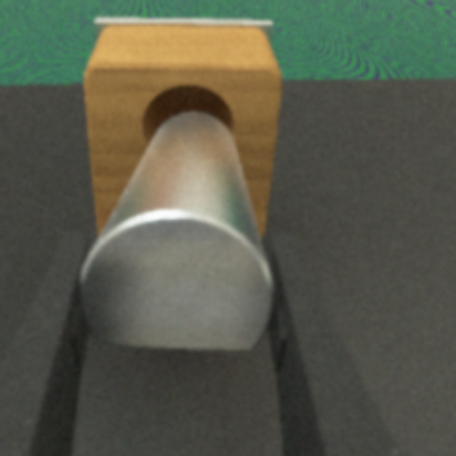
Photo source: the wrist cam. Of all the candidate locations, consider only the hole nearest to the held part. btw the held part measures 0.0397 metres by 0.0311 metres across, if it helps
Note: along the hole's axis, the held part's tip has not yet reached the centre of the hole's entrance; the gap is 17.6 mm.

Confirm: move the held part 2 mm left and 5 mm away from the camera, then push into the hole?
Not yet. That move goes the wrong way. Tilt the held part's back end 21° away from the camera, pivoting on its tip. Shift the held part 2 mm left and 5 mm towards the camera. Then push it straight in.
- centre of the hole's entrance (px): [188, 126]
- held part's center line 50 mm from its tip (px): [190, 181]
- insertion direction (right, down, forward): [-0.01, -0.45, 0.89]
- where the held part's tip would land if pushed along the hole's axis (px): [192, 134]
